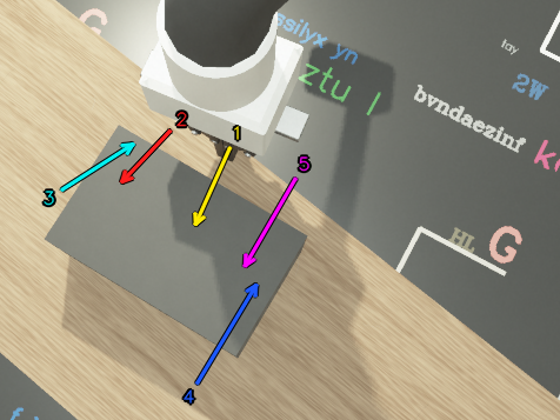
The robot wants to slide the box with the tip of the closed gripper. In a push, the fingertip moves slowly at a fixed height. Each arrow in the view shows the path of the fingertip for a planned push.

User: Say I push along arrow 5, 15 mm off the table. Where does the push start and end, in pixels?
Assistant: From [295, 178] to [245, 265]

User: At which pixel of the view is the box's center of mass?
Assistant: [180, 246]

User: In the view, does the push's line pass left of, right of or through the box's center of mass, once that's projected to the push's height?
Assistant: Right of it

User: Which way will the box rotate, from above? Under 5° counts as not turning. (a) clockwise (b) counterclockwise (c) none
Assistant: a
